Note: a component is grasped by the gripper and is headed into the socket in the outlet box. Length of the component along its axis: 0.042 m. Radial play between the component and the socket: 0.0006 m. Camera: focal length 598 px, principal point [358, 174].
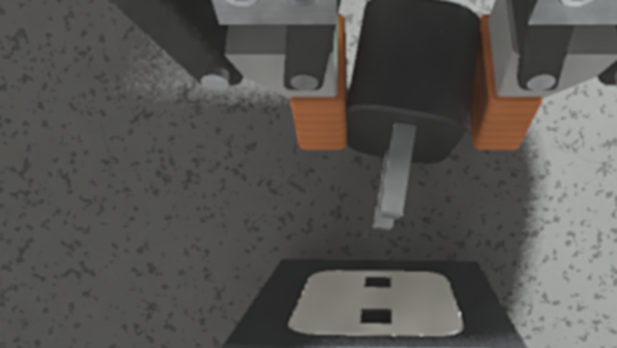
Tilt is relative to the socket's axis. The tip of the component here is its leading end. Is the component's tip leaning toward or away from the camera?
It's leaning toward the camera.
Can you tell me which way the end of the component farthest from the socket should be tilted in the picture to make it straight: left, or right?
Left
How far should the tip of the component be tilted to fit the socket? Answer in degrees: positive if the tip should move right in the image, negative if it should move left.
+9°
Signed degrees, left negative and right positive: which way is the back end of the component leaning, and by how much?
+9°
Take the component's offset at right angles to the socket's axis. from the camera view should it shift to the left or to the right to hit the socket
to the left
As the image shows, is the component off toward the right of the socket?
Yes
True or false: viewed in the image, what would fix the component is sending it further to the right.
False
